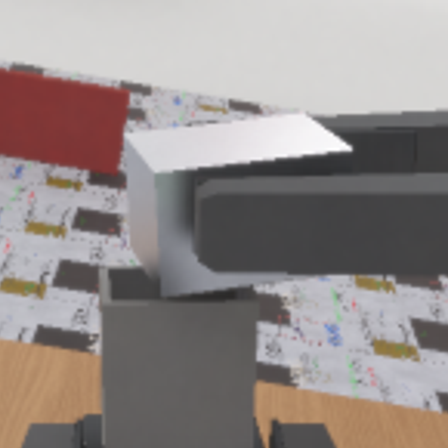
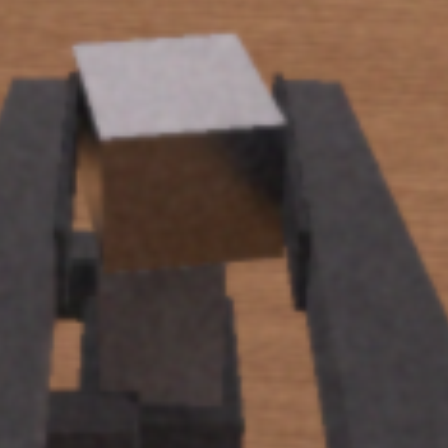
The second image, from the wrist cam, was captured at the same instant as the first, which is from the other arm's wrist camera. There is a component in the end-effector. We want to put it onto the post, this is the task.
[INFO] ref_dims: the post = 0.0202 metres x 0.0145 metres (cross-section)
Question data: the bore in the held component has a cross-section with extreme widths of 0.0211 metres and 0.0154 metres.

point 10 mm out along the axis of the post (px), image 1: (177, 209)
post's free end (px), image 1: (176, 283)
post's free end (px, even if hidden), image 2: (161, 193)
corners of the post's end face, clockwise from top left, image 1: (98, 266), (245, 263), (259, 301), (101, 304)
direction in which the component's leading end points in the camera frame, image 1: [0.06, 0.87, 0.48]

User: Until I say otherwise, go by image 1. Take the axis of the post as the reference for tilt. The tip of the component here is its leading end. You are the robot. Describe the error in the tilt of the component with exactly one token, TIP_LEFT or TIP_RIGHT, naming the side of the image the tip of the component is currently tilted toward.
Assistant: TIP_RIGHT

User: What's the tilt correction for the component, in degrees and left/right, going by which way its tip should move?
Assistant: 3° left
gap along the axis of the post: 2 mm
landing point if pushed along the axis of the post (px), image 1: (235, 278)

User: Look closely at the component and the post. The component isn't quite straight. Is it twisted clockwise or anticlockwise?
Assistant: anticlockwise
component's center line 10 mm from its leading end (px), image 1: (234, 187)

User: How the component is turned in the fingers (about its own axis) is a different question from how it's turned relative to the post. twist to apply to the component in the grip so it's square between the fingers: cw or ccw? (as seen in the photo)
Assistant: cw
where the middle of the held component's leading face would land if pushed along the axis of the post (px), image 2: (173, 230)
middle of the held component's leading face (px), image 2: (173, 211)
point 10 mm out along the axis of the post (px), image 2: (162, 119)
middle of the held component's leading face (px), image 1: (235, 261)
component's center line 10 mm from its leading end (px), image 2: (173, 132)

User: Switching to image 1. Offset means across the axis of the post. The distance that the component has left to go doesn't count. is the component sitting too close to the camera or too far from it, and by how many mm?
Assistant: too far from the camera, 2 mm

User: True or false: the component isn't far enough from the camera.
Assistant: False

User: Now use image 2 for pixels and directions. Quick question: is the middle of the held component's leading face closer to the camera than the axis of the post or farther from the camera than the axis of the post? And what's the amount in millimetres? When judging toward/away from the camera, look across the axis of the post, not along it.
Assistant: 8 mm closer

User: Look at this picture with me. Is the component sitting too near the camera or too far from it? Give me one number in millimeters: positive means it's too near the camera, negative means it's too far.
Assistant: +8 mm
